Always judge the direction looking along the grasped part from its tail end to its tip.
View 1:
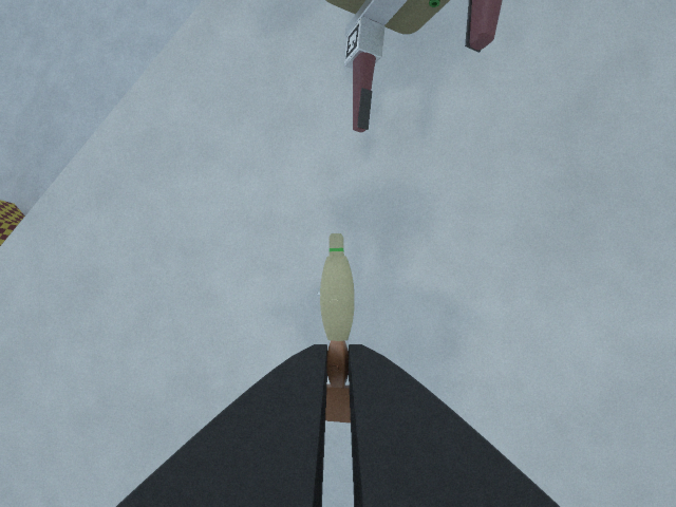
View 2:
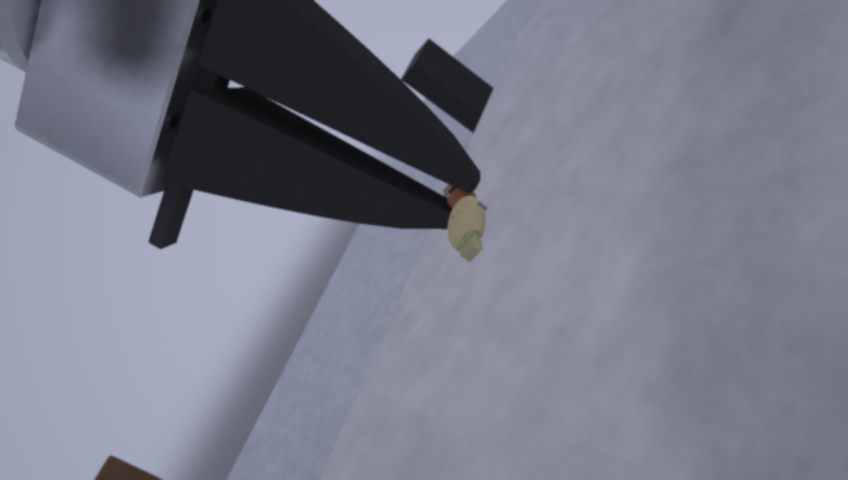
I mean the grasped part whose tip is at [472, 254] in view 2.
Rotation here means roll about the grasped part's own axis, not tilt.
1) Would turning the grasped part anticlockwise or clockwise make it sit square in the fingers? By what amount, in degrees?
16.0° clockwise
